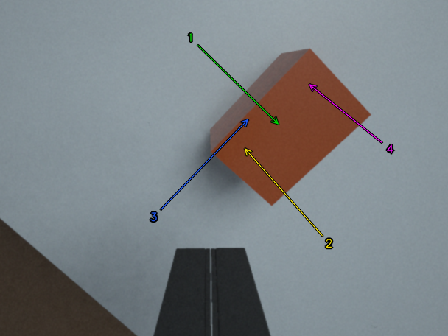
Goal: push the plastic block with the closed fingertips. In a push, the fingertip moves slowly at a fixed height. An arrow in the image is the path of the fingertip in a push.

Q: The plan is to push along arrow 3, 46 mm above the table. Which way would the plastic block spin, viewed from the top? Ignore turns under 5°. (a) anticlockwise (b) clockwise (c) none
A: b
